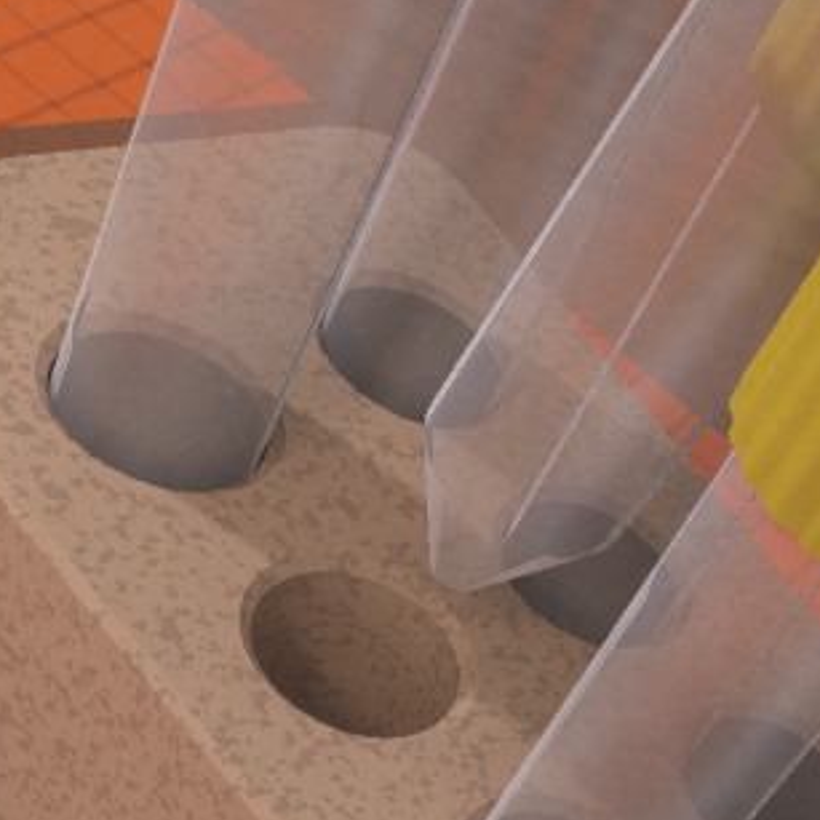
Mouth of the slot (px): x=362, y=645
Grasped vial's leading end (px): x=455, y=570
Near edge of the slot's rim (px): x=324, y=713
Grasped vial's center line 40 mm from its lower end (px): x=726, y=194
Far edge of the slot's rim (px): x=398, y=582
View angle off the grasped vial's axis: 42°
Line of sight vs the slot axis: 42°
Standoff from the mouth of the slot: 9 mm
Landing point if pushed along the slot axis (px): x=411, y=647
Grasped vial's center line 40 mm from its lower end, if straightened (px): x=698, y=144

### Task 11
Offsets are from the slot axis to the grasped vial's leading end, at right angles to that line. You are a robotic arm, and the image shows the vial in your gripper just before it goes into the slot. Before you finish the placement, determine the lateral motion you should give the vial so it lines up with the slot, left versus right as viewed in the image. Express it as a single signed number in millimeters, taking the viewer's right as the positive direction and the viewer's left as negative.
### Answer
-3 mm

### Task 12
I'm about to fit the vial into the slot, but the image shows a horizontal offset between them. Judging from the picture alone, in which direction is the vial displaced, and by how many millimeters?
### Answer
Right, 3 mm.

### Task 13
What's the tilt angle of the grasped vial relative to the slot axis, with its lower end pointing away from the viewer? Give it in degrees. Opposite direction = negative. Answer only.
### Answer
4

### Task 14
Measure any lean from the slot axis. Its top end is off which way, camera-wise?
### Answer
Toward the camera.

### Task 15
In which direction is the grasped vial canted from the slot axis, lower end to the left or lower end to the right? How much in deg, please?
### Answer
Left, 4°

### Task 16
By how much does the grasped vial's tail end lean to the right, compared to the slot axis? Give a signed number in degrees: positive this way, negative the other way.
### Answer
4

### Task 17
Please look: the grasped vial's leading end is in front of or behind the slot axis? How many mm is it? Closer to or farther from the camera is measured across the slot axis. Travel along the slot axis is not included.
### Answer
Behind, 2 mm

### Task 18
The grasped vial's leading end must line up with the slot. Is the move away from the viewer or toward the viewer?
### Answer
Toward
